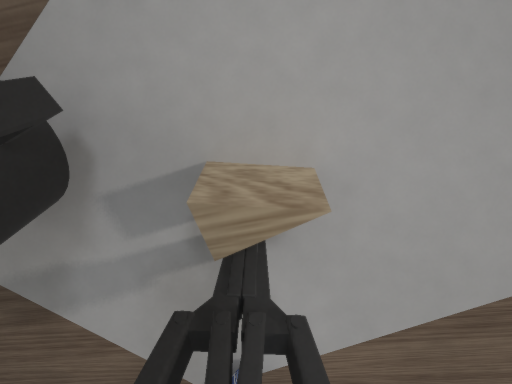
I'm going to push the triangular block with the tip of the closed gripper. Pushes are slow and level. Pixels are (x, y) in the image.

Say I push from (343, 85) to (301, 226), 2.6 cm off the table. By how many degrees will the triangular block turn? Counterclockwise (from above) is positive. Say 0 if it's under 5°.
-48
